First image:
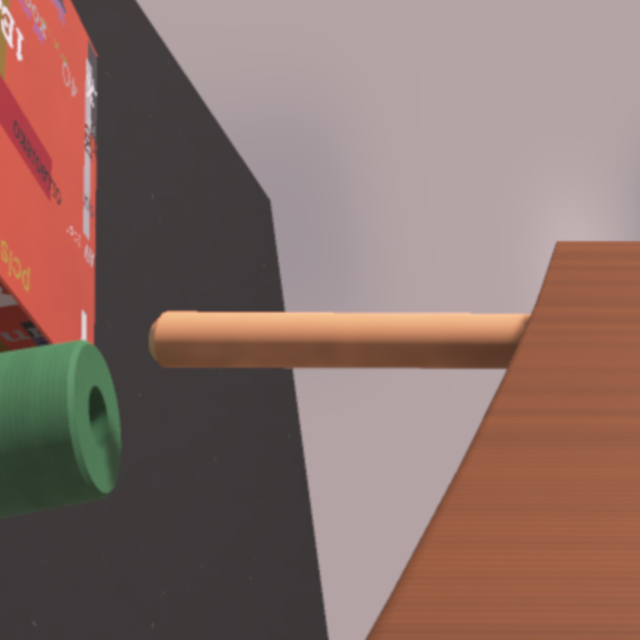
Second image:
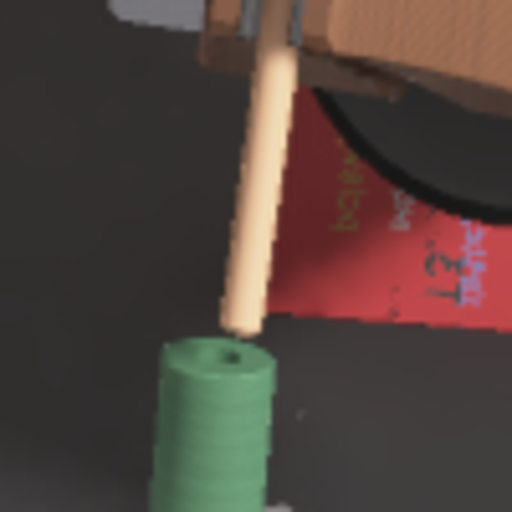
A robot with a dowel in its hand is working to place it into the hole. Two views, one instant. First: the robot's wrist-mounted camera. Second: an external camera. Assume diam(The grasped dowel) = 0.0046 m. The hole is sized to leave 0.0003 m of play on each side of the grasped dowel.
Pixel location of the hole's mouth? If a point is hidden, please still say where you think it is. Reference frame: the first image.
(98, 417)
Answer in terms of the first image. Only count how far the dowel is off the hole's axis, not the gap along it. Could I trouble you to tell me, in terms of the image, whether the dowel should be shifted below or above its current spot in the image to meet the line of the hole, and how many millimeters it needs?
Below, 6 mm
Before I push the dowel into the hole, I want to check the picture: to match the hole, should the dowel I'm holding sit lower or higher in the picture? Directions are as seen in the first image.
lower
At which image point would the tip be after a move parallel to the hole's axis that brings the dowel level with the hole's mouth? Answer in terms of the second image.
(236, 373)
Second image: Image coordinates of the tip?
(239, 333)
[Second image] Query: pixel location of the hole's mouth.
(218, 356)
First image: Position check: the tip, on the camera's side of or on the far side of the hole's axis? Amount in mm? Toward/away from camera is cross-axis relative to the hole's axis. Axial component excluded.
1 mm to the far side
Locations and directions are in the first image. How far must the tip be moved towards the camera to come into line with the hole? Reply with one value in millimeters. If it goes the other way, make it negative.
+1
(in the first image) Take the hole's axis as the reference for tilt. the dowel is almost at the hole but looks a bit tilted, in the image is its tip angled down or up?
its tip is angled up.
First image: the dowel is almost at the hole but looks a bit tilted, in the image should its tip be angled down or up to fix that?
its tip should be angled down.
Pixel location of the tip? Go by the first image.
(156, 339)
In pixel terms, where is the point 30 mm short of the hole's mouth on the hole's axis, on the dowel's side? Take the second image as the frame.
(238, 107)
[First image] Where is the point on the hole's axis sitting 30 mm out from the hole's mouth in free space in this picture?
(468, 352)
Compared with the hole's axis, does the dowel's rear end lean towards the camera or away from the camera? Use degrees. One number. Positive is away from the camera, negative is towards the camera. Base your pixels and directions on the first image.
-11
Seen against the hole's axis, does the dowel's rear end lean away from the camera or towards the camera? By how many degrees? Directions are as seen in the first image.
11 deg towards
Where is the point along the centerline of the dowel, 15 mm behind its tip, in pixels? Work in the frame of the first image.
(336, 340)
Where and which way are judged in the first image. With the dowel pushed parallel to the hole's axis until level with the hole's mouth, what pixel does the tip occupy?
(93, 349)
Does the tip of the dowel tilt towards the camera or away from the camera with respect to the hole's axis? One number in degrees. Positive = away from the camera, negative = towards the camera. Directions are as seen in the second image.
-14
